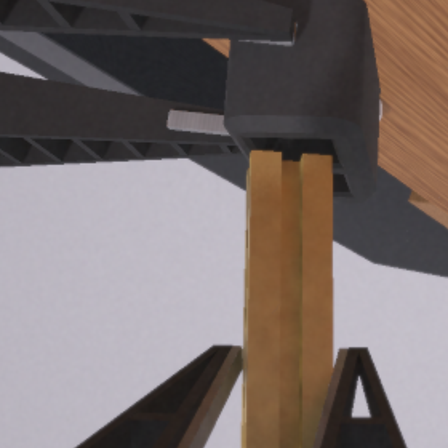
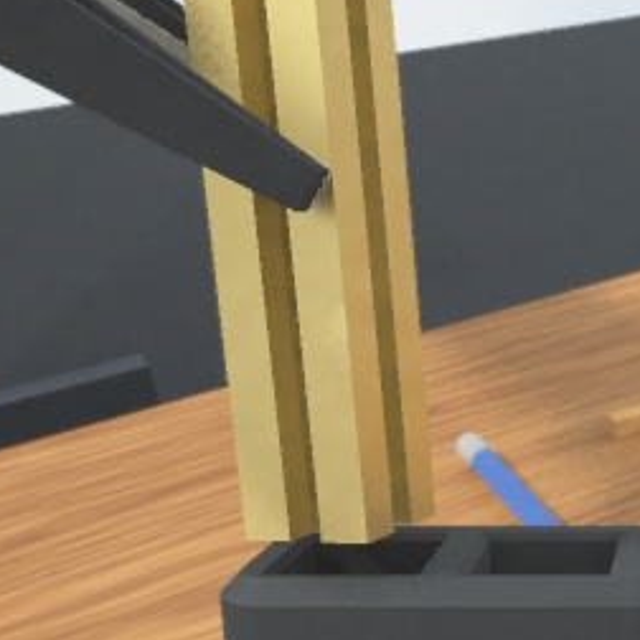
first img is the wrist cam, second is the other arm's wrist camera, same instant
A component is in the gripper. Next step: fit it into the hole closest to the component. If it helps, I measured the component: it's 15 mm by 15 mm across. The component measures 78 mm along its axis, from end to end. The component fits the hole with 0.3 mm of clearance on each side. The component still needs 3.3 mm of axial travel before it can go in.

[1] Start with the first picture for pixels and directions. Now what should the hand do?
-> Tilt the component's rear end 3 deg left and 3 deg farther from the camera, pivoting on its tip. Roll it 16 deg counterclockwise, as seen from its rear end. Move the component 1 mm right and 1 mm farther from the camera. Then push it straight in.
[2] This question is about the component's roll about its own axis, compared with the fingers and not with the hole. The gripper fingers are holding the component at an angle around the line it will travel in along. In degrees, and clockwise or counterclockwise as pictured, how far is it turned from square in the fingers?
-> 16 degrees, clockwise
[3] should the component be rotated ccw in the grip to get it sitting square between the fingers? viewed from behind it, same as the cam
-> yes
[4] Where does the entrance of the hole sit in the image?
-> (295, 153)
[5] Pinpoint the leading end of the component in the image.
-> (287, 167)
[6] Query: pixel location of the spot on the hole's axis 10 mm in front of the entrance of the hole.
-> (292, 202)
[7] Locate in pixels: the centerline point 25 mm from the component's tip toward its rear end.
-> (287, 291)
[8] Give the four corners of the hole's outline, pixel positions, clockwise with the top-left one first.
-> (247, 139), (330, 140), (339, 167), (264, 165)
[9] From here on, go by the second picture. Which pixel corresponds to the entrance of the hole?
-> (361, 552)
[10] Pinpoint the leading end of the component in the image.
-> (344, 527)
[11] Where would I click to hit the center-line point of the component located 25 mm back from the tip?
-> (321, 303)
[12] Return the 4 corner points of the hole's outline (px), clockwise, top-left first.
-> (270, 572), (313, 533), (443, 533), (414, 572)
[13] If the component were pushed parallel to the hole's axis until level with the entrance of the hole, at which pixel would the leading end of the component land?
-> (346, 554)
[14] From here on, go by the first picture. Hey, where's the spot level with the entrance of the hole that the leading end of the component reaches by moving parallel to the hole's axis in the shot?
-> (288, 151)
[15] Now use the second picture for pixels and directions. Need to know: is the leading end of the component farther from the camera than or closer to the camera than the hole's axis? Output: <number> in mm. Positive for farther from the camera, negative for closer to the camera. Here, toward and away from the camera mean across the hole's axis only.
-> -1
